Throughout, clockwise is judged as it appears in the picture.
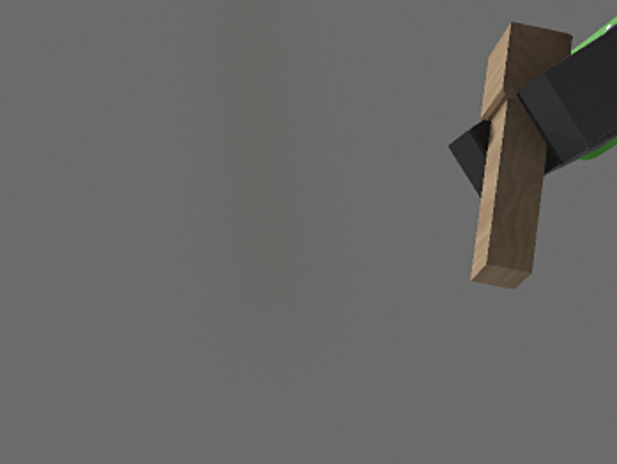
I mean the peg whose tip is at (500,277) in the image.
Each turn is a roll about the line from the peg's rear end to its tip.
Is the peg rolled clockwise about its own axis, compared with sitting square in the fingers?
no
